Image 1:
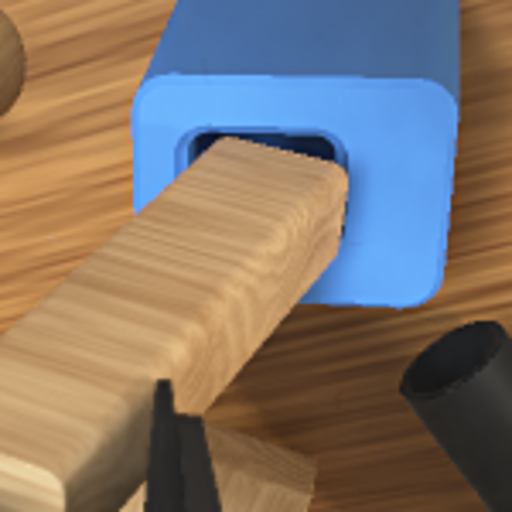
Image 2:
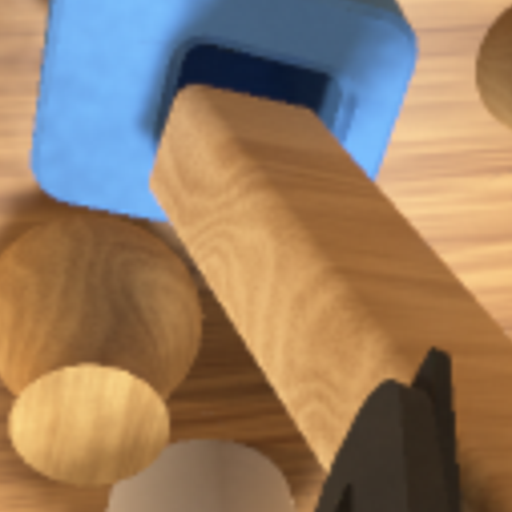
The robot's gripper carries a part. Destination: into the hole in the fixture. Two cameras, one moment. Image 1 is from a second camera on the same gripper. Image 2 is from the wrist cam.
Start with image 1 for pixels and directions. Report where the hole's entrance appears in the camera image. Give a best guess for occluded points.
(259, 192)
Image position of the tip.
(275, 200)
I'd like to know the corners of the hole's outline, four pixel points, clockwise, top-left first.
(185, 135), (337, 140), (331, 247), (186, 241)
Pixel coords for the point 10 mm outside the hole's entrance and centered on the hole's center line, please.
(250, 228)
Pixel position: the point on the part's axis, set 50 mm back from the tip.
(73, 408)
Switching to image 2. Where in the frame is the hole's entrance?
(254, 124)
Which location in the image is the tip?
(234, 153)
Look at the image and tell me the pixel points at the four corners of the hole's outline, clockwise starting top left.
(187, 42), (350, 84), (314, 197), (160, 164)
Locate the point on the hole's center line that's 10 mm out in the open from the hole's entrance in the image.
(264, 166)
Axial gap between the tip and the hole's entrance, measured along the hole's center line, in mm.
5.1 mm
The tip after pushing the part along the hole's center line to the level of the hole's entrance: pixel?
(230, 131)
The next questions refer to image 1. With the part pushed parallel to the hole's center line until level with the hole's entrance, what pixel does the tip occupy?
(279, 181)
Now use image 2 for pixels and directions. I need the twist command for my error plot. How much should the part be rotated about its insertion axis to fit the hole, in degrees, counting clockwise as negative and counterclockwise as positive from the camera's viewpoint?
5.3°
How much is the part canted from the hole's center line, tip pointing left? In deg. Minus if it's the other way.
+15.5
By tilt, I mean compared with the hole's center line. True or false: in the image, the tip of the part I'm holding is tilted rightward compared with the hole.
False
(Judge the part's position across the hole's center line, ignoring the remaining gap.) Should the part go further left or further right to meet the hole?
right
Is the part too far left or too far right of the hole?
left
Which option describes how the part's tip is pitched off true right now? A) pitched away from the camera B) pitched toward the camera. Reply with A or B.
B
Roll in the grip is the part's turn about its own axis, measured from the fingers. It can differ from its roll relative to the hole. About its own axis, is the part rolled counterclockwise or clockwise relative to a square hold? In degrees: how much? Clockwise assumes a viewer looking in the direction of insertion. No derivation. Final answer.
Counterclockwise, 0.9°
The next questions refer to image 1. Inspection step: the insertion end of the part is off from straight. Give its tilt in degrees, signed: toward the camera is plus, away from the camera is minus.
3.4°
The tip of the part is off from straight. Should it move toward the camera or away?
away
